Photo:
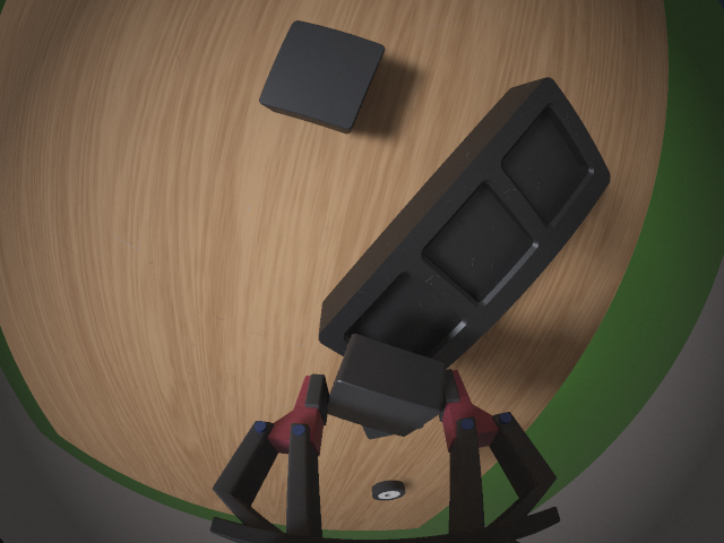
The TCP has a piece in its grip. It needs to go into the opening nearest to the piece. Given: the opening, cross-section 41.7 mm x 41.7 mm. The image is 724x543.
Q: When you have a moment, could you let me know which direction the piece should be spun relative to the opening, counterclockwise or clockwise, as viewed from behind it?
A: Clockwise

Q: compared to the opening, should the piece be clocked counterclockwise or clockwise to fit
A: clockwise

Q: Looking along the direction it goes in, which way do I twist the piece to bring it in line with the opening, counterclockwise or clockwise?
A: Twist it 24° clockwise.

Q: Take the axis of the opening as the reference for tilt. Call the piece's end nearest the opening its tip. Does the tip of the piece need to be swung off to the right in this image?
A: No.

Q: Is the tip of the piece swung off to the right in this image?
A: Yes.

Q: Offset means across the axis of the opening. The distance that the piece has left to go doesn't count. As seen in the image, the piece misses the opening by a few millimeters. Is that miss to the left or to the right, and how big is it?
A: To the left, 14.1 mm

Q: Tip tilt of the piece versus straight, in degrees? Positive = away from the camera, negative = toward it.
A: -13°

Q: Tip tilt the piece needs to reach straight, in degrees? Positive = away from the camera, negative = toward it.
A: +13°

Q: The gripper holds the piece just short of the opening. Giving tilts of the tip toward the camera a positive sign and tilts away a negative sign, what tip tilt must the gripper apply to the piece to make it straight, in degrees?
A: -13°

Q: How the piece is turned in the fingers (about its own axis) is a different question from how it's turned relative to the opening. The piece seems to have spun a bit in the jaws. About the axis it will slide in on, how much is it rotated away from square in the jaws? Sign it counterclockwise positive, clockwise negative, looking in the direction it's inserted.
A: -18°

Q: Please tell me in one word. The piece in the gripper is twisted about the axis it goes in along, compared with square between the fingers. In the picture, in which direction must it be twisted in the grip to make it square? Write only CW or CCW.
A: CCW

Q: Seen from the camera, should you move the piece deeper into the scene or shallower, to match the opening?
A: Shallower
